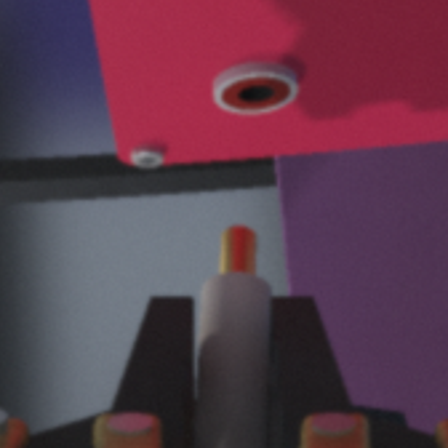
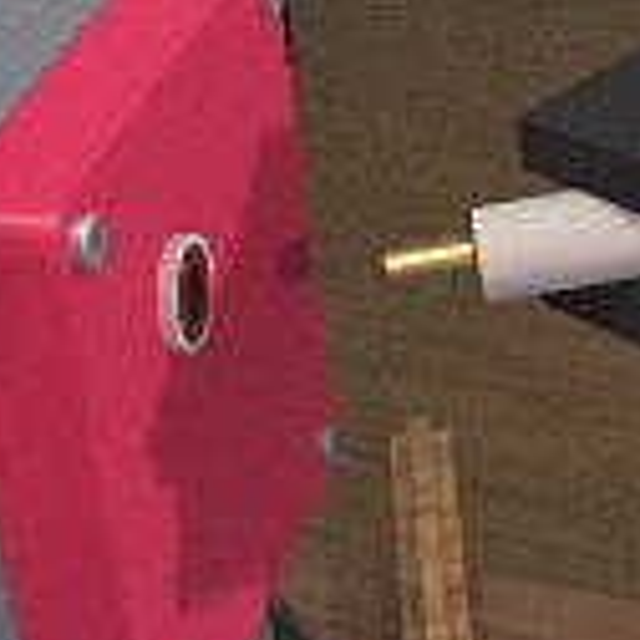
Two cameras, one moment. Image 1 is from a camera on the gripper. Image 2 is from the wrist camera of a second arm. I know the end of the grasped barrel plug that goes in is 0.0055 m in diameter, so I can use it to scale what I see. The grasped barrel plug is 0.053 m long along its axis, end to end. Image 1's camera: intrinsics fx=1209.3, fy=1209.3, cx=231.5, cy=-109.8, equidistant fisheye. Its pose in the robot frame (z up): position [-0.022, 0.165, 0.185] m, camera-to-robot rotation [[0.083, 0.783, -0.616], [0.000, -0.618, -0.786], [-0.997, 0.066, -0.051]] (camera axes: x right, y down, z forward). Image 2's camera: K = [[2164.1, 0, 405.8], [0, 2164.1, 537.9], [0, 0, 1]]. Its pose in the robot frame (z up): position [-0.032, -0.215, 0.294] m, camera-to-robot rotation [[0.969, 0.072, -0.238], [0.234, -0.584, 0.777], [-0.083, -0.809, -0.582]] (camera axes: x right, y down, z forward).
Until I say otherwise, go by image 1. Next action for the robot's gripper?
Swing the grasped barrel plug's rear end 6° right and 14° away from the camera, pivoting on its tip. Move the grasped barrel plug 5 mm right and 1 mm toward the camera. Then push it straight in.
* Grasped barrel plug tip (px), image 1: (239, 231)
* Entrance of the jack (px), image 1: (255, 93)
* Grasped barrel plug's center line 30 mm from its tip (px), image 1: (232, 402)
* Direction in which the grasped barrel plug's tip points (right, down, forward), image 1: [0.04, -0.62, 0.78]
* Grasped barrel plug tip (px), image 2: (383, 273)
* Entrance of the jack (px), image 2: (194, 293)
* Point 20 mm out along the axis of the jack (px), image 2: (360, 301)
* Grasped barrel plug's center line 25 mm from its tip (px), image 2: (606, 233)
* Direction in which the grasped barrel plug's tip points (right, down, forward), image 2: [-0.98, 0.16, 0.12]
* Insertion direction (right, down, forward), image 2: [-0.97, -0.07, 0.24]
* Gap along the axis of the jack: 24 mm
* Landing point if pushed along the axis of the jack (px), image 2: (183, 264)
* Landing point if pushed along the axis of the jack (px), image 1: (227, 100)
